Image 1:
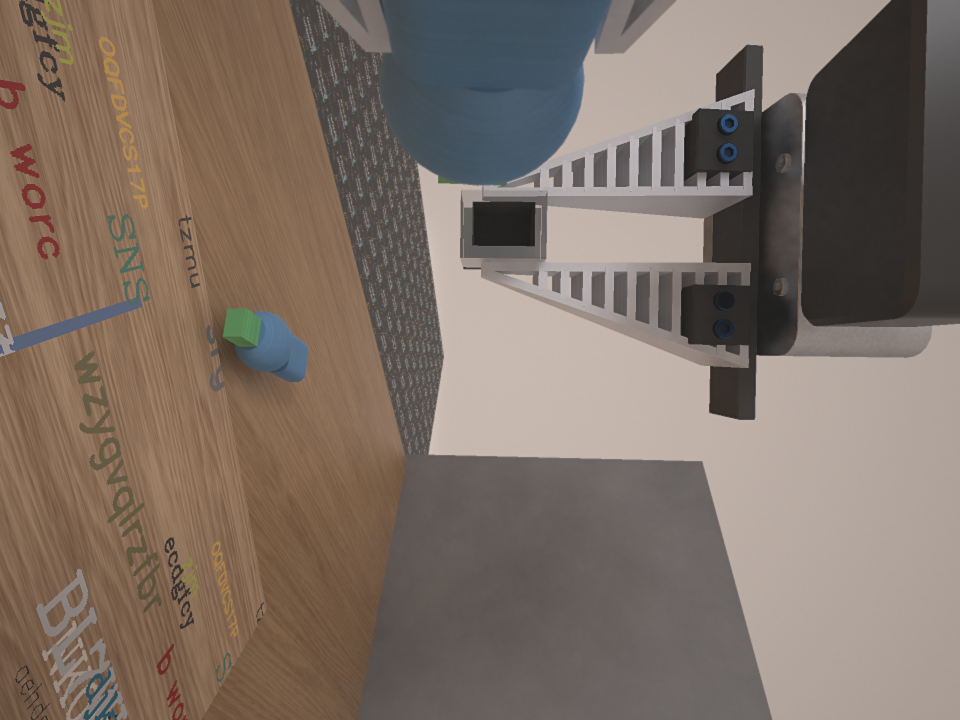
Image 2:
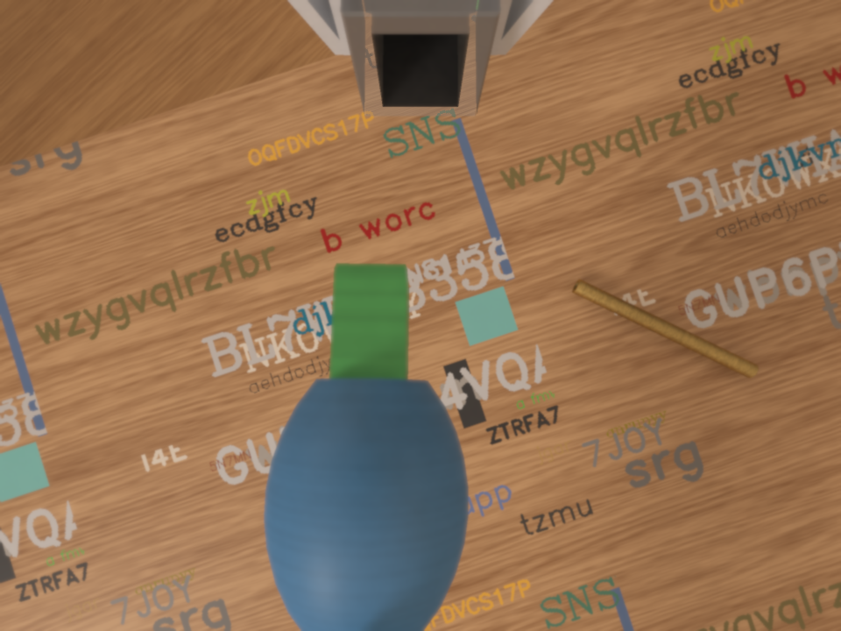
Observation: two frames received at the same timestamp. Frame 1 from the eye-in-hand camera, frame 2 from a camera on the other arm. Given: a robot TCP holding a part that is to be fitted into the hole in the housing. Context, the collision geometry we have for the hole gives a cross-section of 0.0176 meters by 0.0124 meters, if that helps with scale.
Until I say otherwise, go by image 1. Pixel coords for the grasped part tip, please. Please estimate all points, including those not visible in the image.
[472, 163]
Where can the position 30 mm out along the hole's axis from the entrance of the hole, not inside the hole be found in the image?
[507, 192]
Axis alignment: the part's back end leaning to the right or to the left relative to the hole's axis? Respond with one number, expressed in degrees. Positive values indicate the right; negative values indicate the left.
4
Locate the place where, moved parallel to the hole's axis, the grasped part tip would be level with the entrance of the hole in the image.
[475, 198]
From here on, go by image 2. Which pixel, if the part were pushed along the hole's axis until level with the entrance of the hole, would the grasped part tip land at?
[377, 104]
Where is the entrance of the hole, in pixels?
[420, 75]
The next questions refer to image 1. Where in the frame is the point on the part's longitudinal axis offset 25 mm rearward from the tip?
[478, 113]
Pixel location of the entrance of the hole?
[503, 223]
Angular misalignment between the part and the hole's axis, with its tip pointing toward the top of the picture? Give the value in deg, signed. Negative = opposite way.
-1
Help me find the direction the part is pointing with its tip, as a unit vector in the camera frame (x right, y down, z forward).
[-0.06, -0.01, 1.00]
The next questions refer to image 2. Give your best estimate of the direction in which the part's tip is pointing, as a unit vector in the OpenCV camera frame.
[0.01, -0.99, 0.16]
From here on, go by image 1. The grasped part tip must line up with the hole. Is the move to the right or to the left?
Right
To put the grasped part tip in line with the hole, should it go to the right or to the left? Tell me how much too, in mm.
7.9 mm right
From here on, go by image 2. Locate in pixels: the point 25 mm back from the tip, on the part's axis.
[371, 439]
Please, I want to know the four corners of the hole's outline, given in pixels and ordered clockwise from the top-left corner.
[371, 33], [469, 33], [458, 106], [382, 106]
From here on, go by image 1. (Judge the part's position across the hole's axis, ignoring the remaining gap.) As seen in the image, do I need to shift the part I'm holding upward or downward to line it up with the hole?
downward
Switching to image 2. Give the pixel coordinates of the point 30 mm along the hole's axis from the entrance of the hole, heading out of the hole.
[420, 278]
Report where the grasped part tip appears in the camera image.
[375, 276]
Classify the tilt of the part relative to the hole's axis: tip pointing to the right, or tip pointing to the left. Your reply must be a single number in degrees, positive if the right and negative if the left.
1
